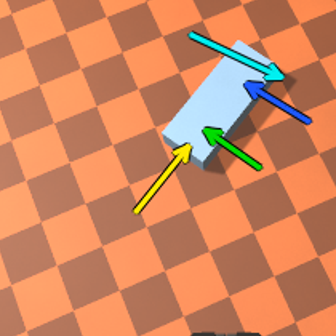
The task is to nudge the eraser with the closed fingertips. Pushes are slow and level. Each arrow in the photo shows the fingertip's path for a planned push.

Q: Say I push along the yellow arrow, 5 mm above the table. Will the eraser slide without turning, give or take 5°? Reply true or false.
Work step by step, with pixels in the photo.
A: The push goes from [136, 211] to [188, 146].
In the photo, it goes mostly up.
The center of mass is at [221, 104].
The push's line passes through the center of mass.
Pushing up, through the center of mass, slides it with almost no turn.
Answer: true
